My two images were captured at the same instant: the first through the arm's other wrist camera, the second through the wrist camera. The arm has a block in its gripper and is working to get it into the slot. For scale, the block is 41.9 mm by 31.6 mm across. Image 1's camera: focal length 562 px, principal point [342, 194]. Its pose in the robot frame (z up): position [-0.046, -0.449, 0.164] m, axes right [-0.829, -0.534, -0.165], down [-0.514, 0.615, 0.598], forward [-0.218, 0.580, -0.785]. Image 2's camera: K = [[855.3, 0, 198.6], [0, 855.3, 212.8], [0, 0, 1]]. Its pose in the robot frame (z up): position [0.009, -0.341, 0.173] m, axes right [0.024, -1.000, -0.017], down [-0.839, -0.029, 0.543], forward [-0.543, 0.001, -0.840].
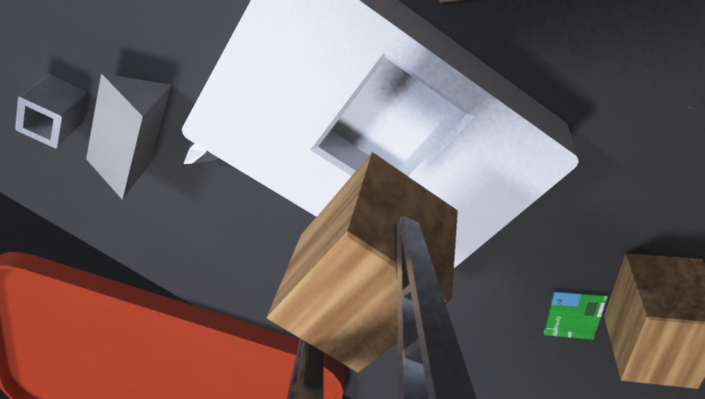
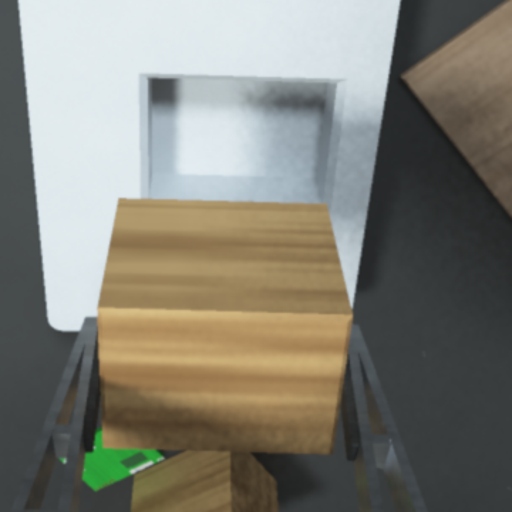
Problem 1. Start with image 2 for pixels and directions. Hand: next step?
Tilt the block's tail end 3° away from the camera, pivoting on its leading end. Move the block 5.1 mm right and 3.6 mm toward the camera. Then guide it straight in.
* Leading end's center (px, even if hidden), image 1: [375, 221]
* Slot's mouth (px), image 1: [388, 133]
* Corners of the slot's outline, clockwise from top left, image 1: [385, 60], [467, 117], [391, 196], [316, 149]
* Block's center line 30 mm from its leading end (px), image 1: [358, 288]
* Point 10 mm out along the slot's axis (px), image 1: [385, 148]
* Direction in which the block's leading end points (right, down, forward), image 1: [0.20, -0.57, 0.80]
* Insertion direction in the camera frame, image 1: [0.16, -0.60, 0.78]
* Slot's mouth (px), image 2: [238, 149]
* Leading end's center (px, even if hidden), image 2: [219, 264]
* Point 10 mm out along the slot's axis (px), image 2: [239, 168]
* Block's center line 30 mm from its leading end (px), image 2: [220, 356]
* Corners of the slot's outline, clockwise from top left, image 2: [146, 80], [338, 86], [323, 211], [148, 206]
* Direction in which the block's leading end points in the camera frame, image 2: [0.01, -0.50, 0.86]
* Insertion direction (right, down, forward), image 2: [0.02, -0.54, 0.84]
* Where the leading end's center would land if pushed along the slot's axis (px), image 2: [219, 162]
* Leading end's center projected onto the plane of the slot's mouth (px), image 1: [389, 148]

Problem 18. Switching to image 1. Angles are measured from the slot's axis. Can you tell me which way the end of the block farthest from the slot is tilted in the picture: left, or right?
Left

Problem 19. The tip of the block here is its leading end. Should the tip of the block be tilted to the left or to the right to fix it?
The tip should be tilted to the left.
